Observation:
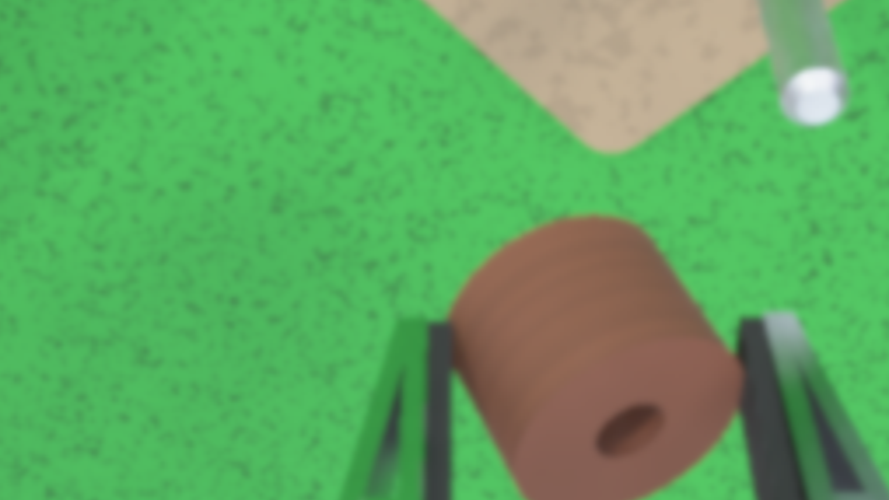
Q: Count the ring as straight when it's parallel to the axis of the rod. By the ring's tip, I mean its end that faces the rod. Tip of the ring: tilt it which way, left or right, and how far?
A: 21° to the right
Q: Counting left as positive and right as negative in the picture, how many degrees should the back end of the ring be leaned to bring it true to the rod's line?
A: 21°
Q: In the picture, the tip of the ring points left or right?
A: left
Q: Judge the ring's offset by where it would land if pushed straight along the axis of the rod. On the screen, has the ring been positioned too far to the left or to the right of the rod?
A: It has been positioned too far to the left.
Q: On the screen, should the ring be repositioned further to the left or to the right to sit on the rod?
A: It should be repositioned further to the right.
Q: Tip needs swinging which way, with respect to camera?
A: Away from the camera.
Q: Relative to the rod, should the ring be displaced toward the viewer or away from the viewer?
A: Toward the viewer
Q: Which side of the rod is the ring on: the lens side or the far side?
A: the far side
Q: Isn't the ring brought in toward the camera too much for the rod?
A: No
